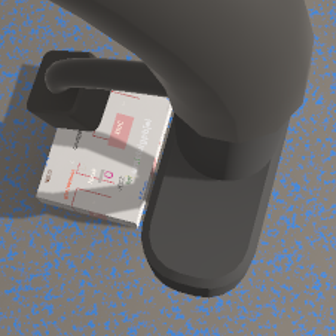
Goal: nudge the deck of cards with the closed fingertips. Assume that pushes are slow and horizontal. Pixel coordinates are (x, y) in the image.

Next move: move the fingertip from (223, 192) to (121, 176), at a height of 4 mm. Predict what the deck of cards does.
It slides, and turns clockwise by about 15° (seen from above).
